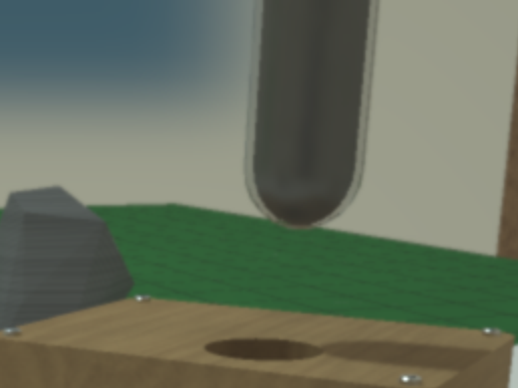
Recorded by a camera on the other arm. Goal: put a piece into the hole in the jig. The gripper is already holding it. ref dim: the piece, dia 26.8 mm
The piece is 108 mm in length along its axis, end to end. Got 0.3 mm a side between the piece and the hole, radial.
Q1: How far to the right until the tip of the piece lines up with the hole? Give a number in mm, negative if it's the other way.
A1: -7

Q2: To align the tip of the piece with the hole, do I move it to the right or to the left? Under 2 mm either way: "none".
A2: Left

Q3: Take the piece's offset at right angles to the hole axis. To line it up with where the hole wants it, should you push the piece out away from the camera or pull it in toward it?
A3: Pull in

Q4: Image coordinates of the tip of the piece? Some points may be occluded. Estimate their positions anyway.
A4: [299, 227]

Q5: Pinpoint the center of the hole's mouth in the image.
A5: [263, 349]

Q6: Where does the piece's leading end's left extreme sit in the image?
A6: [287, 227]

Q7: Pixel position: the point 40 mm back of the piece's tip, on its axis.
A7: [313, 41]

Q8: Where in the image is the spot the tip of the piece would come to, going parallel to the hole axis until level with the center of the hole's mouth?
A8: [292, 343]

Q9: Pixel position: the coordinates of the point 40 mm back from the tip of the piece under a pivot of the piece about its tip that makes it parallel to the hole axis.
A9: [309, 41]
